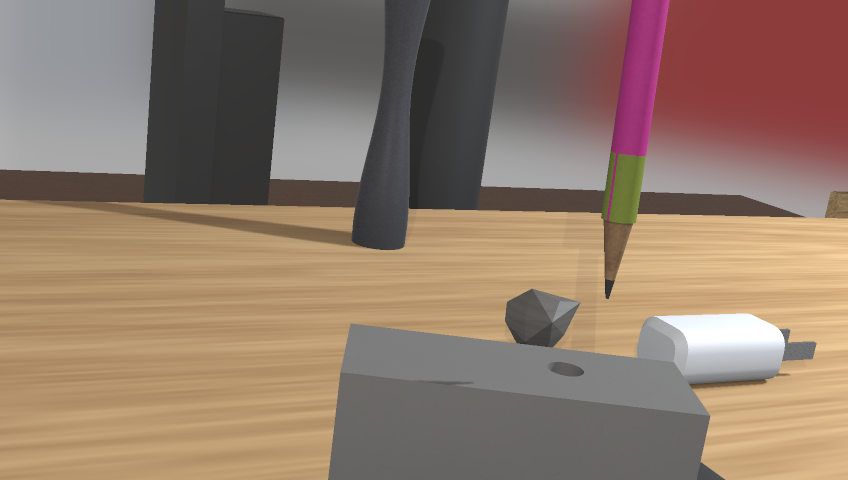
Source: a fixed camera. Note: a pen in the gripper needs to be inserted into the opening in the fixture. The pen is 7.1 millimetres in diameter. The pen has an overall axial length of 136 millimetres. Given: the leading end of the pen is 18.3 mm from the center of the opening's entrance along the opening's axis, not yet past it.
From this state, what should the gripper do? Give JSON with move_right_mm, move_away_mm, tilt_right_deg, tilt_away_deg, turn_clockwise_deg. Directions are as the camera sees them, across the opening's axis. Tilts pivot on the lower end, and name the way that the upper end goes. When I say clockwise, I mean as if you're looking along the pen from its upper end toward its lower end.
{"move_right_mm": -6.0, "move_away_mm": 2.8, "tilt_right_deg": 2, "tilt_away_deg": -1, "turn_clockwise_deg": 0}
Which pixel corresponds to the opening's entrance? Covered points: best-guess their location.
(565, 369)
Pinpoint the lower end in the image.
(607, 298)
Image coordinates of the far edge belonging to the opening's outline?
(566, 362)
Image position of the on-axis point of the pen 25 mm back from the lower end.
(624, 181)
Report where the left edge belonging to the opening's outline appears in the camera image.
(547, 365)
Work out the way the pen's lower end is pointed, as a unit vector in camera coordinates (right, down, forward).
[-0.10, 0.97, 0.22]
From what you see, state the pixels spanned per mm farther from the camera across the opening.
1.6
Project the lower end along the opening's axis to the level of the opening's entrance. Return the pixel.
(592, 379)
